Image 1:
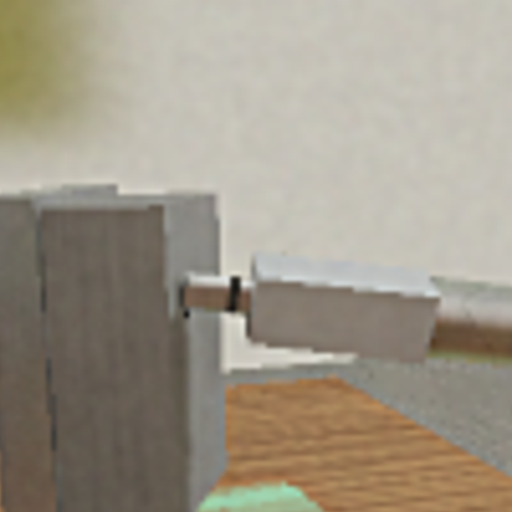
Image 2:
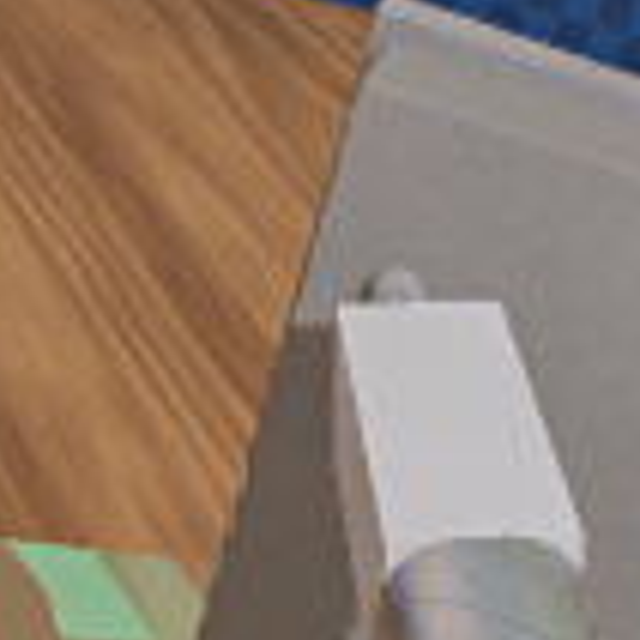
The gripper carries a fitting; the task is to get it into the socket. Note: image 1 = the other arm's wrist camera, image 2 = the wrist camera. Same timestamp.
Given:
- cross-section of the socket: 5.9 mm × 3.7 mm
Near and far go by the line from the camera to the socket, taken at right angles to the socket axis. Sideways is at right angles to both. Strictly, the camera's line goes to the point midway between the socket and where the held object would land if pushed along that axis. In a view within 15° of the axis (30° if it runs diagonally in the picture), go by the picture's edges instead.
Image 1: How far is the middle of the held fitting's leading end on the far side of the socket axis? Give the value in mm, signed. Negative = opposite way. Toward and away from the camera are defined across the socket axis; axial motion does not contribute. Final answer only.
-4

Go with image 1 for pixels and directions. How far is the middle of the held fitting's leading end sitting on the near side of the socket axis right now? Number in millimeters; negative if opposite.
+4

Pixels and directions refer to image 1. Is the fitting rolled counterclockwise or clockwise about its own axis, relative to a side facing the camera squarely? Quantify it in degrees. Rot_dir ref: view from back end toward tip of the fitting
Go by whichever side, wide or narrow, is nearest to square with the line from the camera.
Unclear from this view: somewhere between 16° counterclockwise and 78° counterclockwise. A closer look or another angle would help.

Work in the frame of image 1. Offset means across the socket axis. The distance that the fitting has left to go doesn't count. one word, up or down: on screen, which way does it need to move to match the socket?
down

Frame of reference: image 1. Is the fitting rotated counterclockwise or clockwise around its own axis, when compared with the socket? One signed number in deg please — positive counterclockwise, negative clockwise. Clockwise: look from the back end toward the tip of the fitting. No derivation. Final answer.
+15

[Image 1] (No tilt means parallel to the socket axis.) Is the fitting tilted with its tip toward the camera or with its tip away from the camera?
It's tilted 17° with its tip toward the camera.

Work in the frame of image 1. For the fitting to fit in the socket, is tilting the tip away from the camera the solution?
Yes

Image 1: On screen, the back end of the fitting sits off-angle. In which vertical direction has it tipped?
Down

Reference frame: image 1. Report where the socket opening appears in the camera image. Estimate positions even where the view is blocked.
(186, 298)

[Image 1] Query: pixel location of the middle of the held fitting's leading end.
(184, 290)

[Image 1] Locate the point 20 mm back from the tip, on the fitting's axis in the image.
(326, 305)

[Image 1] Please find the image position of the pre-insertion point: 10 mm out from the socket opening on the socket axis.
(255, 299)

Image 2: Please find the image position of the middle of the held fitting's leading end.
(395, 307)

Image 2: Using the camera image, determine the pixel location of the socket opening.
(450, 350)

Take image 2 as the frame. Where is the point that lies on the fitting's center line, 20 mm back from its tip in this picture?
(440, 478)

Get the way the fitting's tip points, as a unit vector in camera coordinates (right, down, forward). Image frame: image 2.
[-0.17, -0.60, 0.78]

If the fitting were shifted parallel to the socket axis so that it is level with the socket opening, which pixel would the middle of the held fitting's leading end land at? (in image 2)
(396, 303)

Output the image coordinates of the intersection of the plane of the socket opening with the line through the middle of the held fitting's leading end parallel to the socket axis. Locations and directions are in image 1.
(178, 290)
